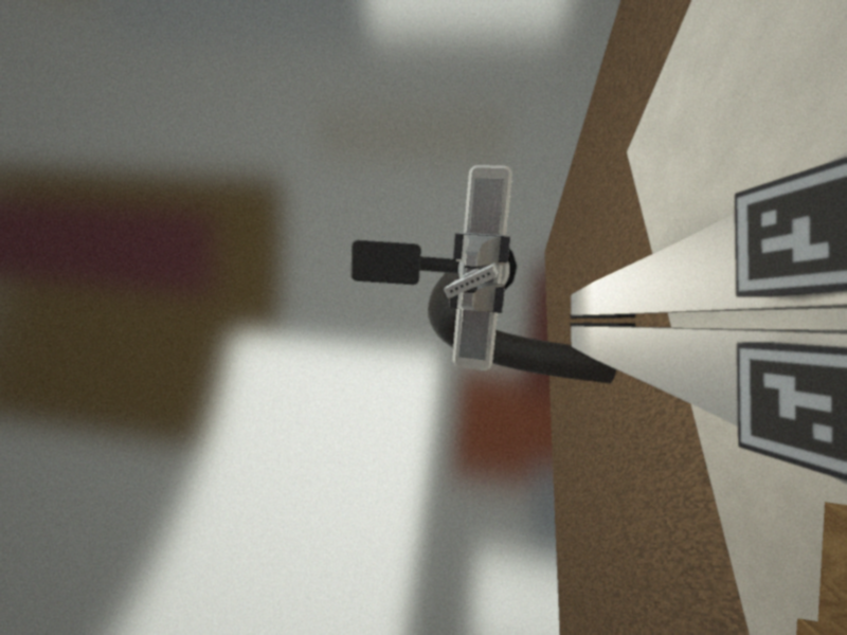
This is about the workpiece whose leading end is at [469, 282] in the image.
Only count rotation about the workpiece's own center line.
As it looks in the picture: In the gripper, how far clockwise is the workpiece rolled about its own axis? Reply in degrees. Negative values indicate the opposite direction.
-30

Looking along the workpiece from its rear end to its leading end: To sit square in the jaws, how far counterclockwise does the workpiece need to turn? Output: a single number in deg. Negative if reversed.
30

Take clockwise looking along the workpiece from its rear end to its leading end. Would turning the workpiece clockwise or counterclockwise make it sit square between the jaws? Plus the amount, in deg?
30° counterclockwise
